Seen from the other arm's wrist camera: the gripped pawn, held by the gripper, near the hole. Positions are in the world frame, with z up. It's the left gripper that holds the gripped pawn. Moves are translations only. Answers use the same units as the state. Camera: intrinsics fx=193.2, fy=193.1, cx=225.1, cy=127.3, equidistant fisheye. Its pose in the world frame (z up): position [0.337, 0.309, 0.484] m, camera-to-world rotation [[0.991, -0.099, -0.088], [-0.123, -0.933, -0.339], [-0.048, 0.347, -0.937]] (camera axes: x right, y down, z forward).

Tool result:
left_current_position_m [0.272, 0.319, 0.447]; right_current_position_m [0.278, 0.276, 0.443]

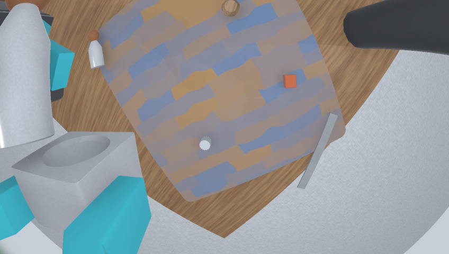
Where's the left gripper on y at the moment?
0.319

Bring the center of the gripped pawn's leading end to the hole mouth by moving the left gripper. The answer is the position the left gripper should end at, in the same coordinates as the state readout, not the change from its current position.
[0.288, 0.311, 0.436]

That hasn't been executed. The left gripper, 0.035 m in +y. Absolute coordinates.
[0.272, 0.354, 0.447]
